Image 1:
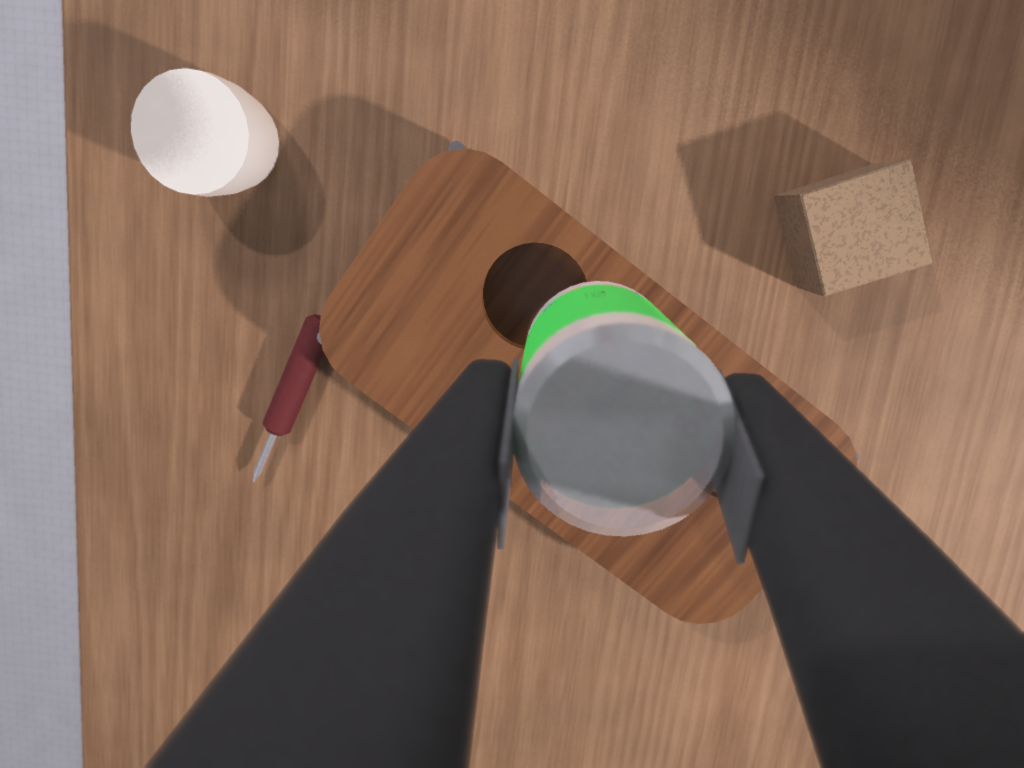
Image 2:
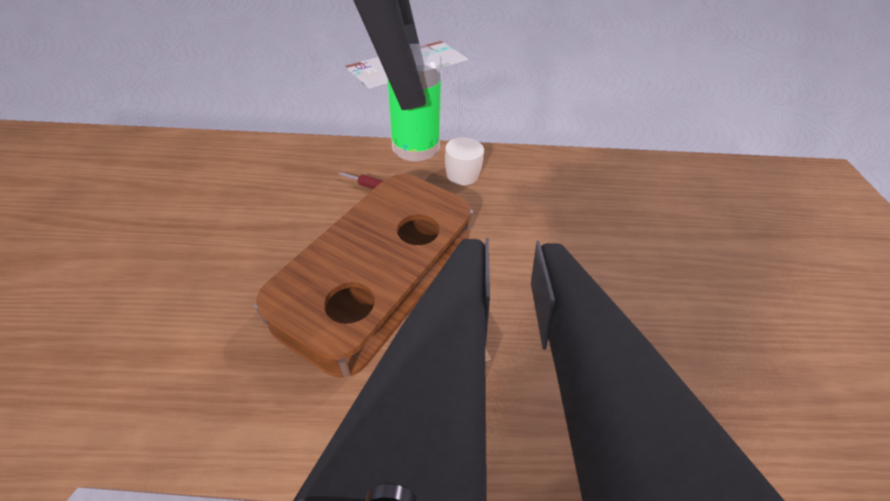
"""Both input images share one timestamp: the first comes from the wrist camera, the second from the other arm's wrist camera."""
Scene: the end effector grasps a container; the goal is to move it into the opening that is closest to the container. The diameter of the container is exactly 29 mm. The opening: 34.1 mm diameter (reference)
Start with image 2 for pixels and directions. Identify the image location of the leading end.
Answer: (415, 149)

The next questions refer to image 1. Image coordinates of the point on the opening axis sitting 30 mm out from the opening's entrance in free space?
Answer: (532, 309)

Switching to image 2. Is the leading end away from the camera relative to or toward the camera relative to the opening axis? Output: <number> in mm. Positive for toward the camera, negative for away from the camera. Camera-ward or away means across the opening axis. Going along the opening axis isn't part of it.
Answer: 14.3

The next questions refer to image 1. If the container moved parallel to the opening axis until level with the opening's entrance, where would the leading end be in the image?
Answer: (580, 300)

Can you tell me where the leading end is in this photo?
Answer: (596, 351)

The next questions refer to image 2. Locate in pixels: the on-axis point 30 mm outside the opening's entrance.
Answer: (417, 201)

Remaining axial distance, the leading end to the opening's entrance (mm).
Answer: 87.0 mm

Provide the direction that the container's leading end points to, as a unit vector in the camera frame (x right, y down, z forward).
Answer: [-0.05, 0.65, 0.76]

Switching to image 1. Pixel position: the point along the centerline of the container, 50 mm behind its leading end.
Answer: (618, 418)

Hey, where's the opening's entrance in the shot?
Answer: (535, 297)

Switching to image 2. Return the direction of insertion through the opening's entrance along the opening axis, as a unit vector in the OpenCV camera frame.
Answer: [-0.05, 0.65, 0.76]

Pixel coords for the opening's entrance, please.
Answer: (418, 229)

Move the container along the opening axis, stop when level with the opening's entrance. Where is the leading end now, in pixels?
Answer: (418, 242)
